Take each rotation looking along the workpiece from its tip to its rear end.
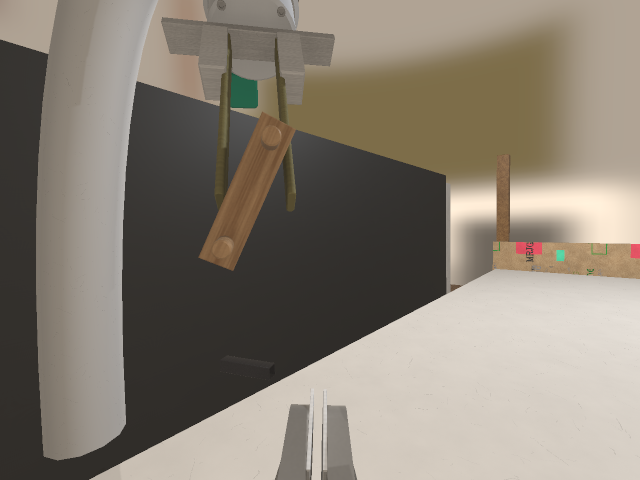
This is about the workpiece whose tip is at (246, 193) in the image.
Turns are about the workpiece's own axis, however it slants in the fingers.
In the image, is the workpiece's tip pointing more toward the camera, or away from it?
Toward
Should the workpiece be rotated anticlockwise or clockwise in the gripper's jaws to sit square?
Anticlockwise
